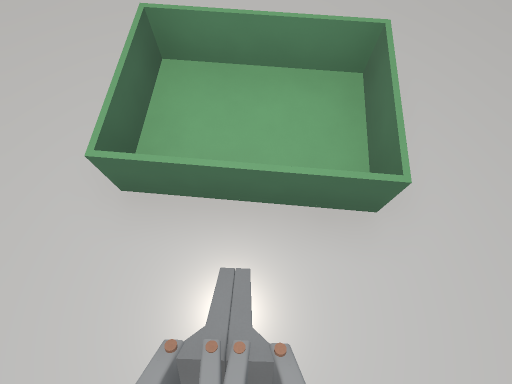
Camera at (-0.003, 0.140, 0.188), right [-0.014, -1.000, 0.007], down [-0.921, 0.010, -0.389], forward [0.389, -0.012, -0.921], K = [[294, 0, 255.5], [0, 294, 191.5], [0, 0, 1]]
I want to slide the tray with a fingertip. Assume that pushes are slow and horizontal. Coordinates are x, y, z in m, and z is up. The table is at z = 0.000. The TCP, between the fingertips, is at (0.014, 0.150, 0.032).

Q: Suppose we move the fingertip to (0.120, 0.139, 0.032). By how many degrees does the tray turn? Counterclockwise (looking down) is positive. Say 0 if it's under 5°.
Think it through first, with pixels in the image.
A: The push goes from (235, 280) to (254, 112).
In the image, it goes mostly up.
The center of mass is at (255, 112). Projected to the push's height, it's at (255, 97).
The push's line passes through the center of mass.
Pushing up, through the center of mass, slides it with almost no turn.
Answer: 0

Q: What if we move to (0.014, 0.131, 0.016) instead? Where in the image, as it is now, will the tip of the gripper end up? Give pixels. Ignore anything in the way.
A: (270, 283)

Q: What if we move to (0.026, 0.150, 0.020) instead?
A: (236, 261)

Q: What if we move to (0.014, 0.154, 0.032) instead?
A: (226, 281)
